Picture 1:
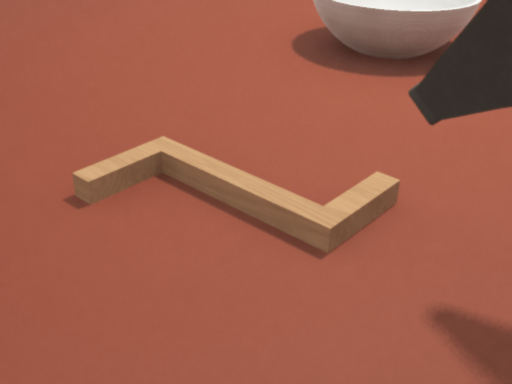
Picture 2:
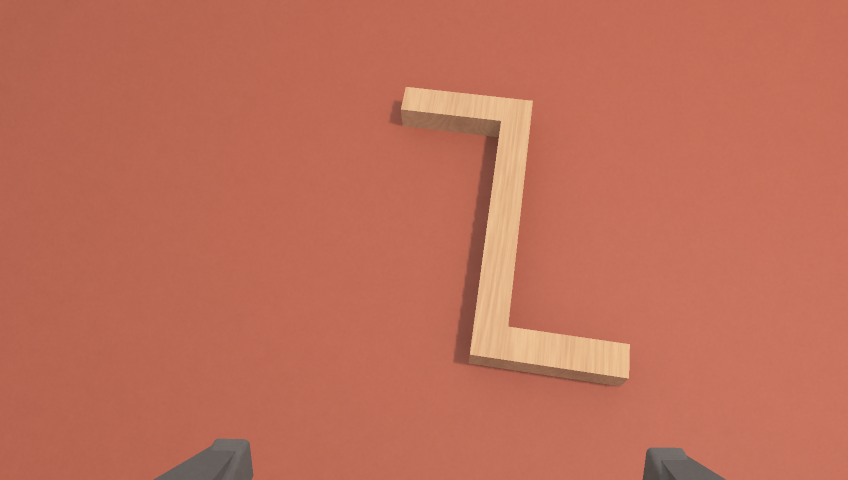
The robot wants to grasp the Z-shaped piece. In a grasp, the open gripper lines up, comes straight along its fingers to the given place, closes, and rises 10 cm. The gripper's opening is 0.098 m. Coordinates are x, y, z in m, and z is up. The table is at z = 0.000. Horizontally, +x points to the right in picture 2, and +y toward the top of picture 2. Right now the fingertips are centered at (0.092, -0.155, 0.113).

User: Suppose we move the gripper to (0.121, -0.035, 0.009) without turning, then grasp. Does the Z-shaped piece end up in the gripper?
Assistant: Yes.

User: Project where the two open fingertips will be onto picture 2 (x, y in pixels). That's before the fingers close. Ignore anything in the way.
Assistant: (400, 222) and (605, 224)

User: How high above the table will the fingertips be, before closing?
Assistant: 0.009 m
